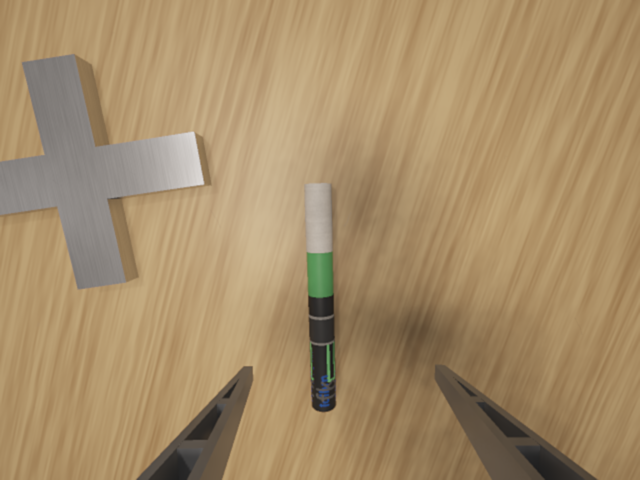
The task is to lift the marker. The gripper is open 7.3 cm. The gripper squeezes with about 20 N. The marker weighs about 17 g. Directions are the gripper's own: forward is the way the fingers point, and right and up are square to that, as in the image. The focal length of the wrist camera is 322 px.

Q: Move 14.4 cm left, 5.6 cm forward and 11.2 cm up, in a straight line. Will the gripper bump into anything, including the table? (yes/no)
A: no
